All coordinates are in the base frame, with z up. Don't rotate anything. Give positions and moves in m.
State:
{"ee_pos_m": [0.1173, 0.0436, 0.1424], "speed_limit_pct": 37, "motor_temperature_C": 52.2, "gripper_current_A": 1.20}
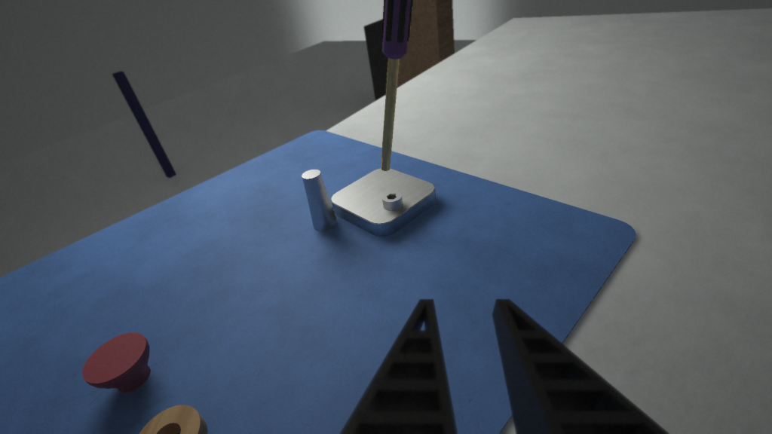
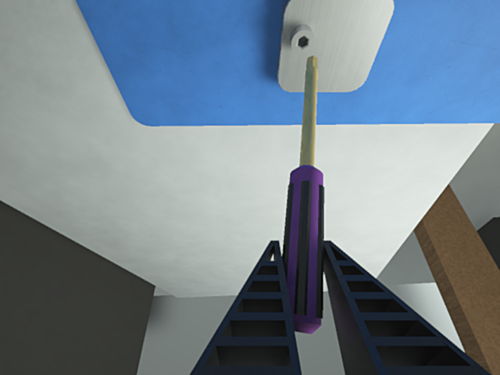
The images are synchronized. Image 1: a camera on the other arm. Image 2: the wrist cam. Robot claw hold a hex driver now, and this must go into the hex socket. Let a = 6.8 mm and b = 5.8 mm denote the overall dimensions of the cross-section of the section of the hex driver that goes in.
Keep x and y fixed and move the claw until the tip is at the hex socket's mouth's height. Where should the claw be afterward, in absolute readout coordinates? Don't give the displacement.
[0.1173, 0.0436, 0.1202]
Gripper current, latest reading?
1.20 A
